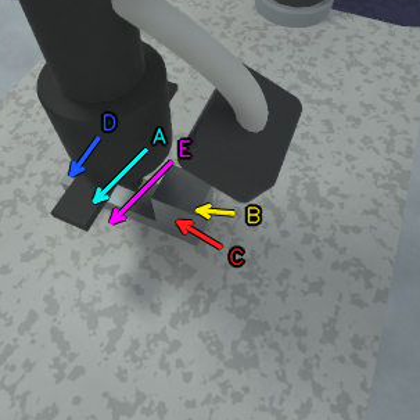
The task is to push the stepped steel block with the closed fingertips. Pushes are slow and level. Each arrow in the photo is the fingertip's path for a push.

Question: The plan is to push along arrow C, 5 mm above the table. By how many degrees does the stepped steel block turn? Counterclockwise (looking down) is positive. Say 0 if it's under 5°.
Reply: 0

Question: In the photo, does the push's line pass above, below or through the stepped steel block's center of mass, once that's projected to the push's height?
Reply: Through it

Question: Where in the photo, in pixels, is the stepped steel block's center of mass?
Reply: (152, 199)

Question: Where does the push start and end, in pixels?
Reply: From (220, 246) to (178, 222)
